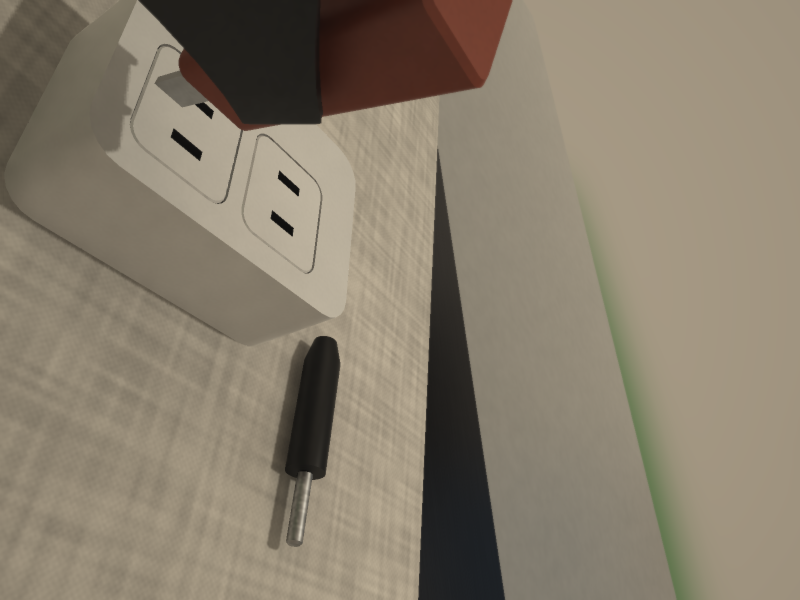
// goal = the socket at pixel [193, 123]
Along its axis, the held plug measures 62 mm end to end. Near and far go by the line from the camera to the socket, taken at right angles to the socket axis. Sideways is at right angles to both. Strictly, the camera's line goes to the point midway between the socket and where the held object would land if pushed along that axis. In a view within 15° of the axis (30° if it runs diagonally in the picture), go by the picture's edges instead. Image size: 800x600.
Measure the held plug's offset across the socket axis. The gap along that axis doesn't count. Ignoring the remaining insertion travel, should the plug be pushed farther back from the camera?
Yes.
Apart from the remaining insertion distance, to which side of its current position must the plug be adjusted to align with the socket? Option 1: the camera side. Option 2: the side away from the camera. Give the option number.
2
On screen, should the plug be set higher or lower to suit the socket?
lower
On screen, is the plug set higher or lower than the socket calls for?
higher
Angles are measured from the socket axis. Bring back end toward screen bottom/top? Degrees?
Toward screen top, 10°
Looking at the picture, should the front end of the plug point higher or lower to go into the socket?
lower
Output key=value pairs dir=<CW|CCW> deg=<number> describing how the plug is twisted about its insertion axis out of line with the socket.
dir=CCW deg=2
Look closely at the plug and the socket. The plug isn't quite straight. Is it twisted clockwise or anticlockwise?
anticlockwise
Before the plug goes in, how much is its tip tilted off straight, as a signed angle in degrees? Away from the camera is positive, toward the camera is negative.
+18°
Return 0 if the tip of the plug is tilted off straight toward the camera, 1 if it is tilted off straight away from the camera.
1
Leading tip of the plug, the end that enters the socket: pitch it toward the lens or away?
Toward the lens
